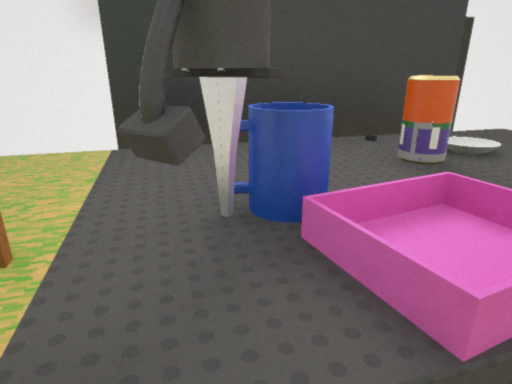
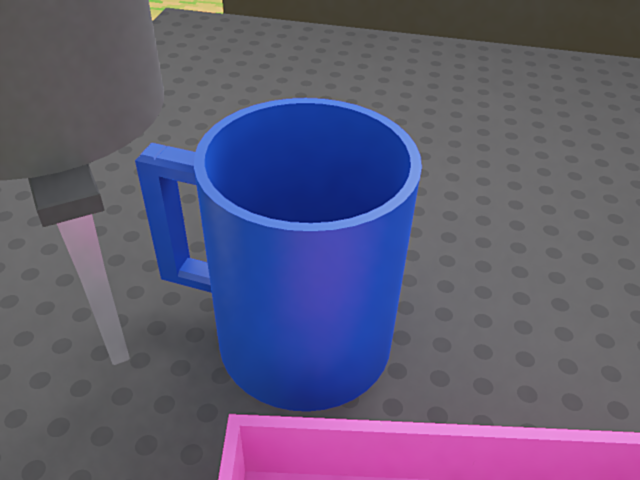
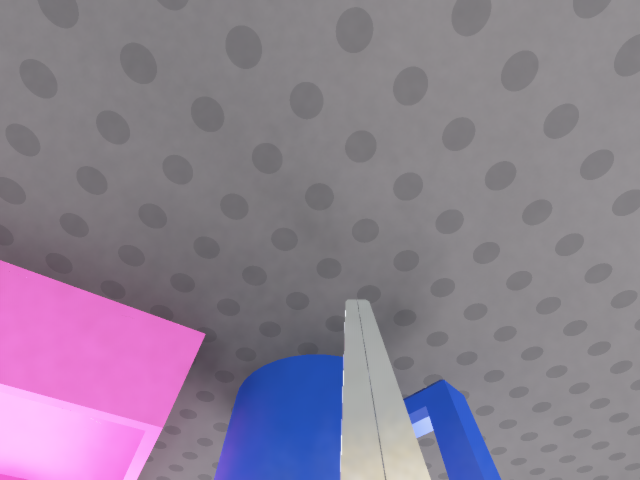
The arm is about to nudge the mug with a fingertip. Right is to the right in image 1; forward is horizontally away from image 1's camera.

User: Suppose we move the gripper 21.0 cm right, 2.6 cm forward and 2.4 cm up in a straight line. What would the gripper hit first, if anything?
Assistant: The mug
